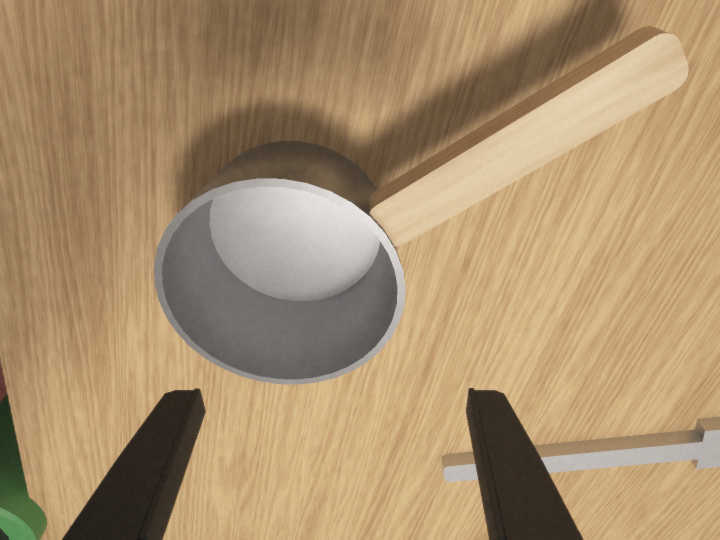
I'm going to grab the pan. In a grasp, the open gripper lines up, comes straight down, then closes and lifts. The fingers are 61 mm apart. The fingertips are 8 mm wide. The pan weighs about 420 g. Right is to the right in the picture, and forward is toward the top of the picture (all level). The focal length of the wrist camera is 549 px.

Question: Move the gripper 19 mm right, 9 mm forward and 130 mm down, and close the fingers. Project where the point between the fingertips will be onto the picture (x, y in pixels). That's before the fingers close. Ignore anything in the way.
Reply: (397, 154)

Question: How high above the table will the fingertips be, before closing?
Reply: 40 mm

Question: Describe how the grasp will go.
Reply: A finger hits the pan on the way in.

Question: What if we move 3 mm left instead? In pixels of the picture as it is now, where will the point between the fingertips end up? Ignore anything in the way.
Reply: (319, 399)

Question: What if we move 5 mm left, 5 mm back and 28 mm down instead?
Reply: (322, 339)

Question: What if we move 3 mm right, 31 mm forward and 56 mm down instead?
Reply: (355, 178)
